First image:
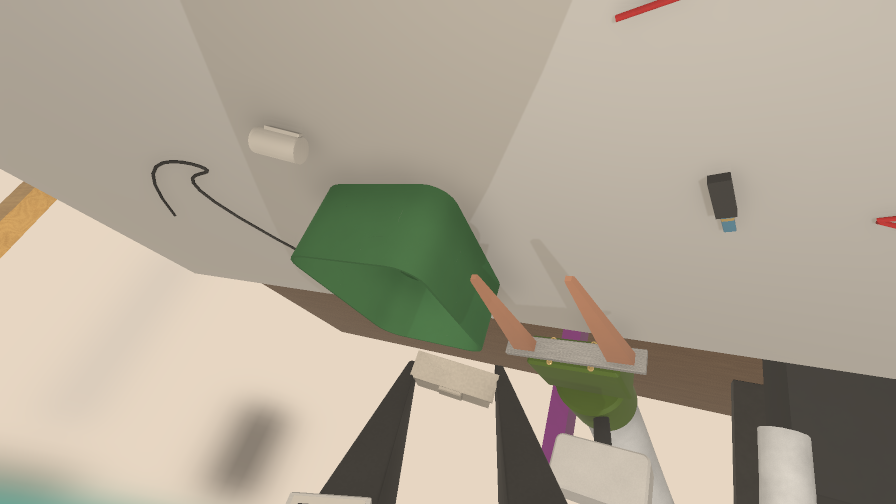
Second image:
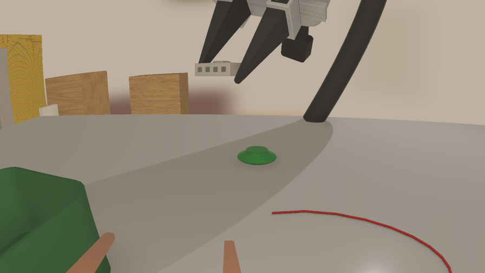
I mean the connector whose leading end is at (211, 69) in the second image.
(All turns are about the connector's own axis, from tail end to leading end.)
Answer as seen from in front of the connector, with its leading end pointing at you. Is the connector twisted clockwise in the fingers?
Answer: No

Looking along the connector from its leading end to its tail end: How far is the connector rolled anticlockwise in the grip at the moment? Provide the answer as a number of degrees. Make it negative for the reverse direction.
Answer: 14

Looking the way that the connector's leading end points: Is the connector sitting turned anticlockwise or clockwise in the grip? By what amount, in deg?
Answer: Clockwise, 14 degrees
